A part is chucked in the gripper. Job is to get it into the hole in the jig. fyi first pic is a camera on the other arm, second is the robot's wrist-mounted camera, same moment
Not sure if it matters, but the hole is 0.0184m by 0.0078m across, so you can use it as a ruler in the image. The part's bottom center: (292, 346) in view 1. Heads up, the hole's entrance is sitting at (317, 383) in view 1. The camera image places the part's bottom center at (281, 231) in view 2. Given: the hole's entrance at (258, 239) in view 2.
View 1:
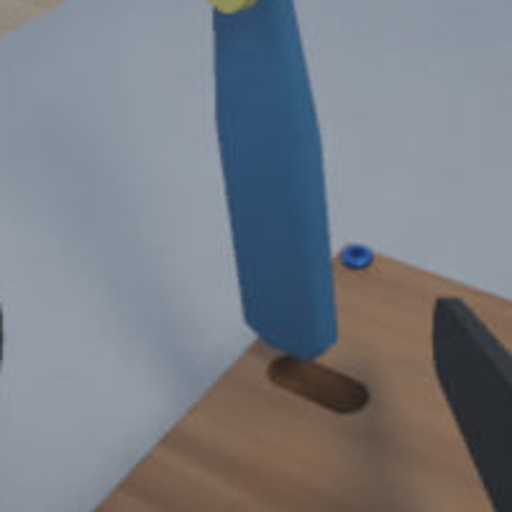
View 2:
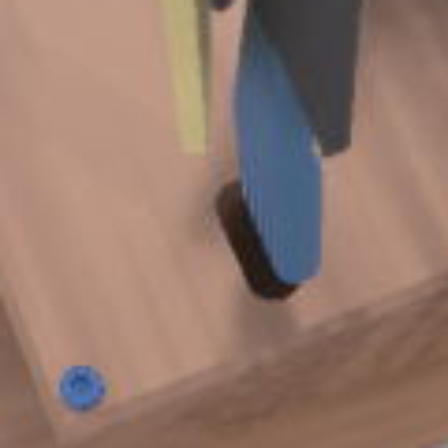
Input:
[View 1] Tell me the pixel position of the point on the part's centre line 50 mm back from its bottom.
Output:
(258, 54)
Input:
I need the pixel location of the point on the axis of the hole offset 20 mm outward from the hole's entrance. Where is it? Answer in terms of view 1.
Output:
(309, 288)
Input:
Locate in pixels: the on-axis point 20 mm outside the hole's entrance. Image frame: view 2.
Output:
(258, 187)
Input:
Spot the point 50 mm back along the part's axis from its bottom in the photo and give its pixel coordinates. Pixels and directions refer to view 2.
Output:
(276, 108)
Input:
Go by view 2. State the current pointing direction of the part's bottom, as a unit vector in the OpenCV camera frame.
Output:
[0.02, 0.21, 0.98]
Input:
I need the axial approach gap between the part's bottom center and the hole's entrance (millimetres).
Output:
8.3 mm
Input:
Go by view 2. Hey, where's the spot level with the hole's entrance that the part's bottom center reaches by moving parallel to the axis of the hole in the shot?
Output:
(280, 252)
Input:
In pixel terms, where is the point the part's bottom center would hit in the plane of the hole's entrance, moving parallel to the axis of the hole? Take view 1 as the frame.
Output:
(295, 384)
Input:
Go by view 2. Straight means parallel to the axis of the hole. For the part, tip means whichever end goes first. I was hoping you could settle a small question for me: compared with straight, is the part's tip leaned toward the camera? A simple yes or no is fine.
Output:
No
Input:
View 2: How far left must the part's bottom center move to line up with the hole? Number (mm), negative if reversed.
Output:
3.0
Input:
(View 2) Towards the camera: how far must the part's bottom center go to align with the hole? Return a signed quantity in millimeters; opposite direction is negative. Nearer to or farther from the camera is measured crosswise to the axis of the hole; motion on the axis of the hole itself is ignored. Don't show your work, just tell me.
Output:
-1.8
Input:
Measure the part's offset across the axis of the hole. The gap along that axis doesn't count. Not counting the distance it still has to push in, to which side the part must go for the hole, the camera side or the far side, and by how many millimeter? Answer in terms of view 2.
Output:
To the far side, 1.8 mm.
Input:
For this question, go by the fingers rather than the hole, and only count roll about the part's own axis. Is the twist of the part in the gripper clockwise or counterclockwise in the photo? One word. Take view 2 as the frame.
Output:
counterclockwise
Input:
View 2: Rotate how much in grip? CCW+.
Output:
-22°
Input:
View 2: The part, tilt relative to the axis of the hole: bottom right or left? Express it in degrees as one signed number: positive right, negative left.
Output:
1
